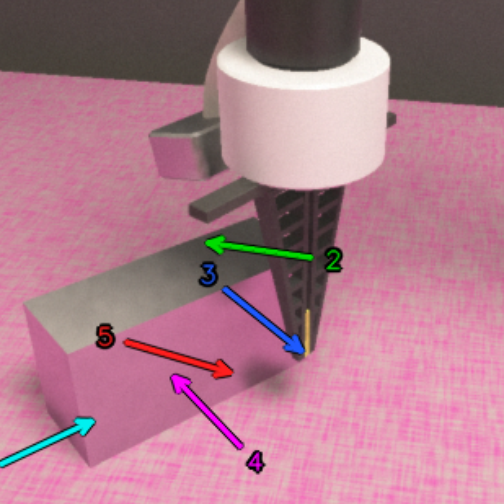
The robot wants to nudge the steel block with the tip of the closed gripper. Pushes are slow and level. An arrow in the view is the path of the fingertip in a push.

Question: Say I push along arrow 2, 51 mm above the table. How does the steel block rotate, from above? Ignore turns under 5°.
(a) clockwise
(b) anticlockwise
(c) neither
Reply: b

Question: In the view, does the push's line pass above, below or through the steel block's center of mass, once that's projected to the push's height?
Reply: Above it

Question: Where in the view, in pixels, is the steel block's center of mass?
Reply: (178, 332)

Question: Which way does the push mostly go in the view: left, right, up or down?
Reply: left

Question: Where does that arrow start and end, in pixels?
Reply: From (310, 257) to (208, 242)
